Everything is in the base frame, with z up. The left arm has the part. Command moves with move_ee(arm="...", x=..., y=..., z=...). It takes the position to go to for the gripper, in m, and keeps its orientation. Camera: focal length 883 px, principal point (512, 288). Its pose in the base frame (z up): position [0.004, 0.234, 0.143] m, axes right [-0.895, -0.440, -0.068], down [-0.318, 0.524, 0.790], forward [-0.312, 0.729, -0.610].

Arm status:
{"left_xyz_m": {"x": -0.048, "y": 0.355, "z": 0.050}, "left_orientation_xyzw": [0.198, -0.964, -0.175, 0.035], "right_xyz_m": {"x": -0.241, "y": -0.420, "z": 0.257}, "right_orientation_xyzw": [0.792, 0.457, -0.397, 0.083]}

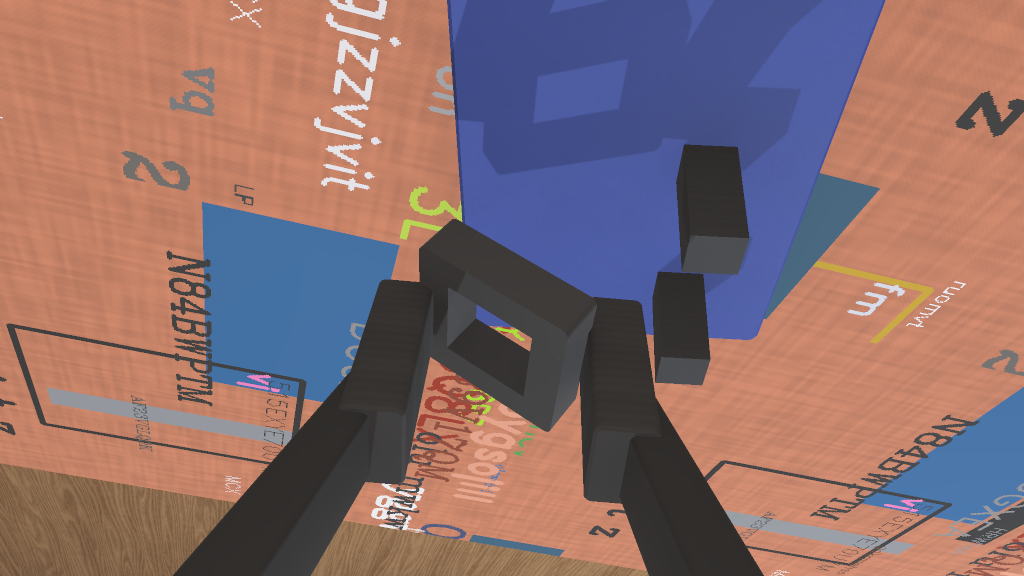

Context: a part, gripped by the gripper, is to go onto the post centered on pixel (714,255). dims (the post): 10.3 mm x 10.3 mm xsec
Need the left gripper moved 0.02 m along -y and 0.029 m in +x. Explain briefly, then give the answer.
Now at {"x": -0.048, "y": 0.355, "z": 0.050}
Move by {"x": 0.029, "y": -0.020, "z": 0.000}
x: -0.048 + 0.029 = -0.019
y: 0.355 - 0.020 = 0.335
z: 0.050 + 0.000 = 0.050
Answer: move_ee(arm="left", x=-0.019, y=0.335, z=0.050)
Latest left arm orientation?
[0.198, -0.964, -0.175, 0.035]
